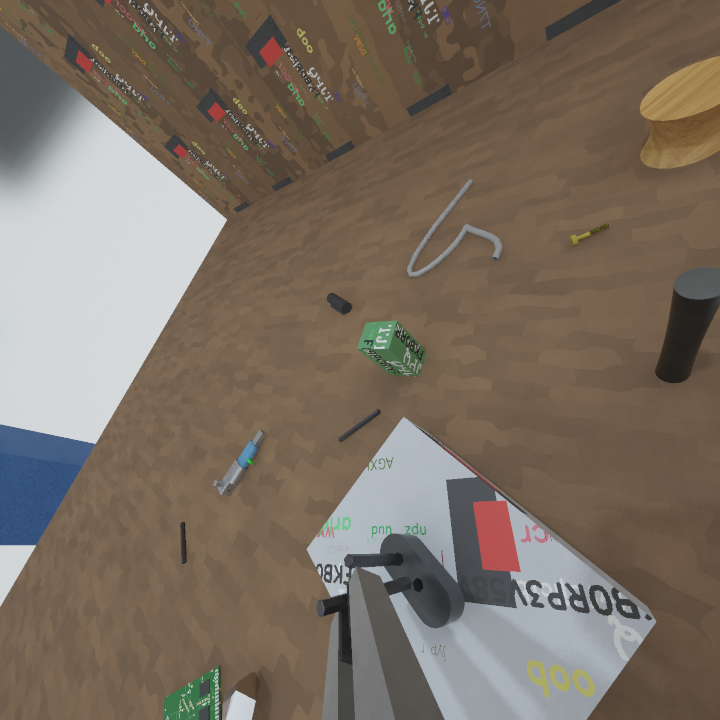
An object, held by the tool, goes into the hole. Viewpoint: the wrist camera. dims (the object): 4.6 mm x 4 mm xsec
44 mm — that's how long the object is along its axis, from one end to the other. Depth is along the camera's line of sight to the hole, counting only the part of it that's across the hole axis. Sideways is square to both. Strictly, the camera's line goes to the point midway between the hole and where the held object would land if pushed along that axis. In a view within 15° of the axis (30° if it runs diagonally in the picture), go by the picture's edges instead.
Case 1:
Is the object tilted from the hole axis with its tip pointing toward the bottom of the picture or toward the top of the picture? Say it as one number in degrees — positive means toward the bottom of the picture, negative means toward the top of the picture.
-4
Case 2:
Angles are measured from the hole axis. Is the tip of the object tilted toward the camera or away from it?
toward
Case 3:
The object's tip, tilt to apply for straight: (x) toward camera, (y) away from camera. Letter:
y
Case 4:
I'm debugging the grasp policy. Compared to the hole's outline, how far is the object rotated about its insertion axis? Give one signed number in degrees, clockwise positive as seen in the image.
-21°
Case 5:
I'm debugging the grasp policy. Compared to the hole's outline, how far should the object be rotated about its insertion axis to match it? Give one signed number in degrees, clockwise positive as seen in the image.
21°
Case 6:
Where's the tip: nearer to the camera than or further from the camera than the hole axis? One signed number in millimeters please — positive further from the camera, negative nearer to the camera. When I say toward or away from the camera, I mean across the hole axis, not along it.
-0.8
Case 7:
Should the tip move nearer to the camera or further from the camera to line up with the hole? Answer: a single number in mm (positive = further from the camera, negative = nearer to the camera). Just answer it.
0.8
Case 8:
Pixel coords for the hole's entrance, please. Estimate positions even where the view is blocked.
(417, 584)
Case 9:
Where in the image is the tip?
(408, 582)
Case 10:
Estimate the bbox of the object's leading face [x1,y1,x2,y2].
[404, 576, 412, 588]
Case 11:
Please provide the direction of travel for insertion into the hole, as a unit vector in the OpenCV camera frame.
[0.58, 0.43, 0.69]
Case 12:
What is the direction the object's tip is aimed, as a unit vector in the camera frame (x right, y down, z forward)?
[0.74, 0.26, 0.62]
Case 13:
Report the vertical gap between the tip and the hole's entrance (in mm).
9.7
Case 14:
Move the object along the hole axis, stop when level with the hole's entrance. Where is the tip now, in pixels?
(418, 581)
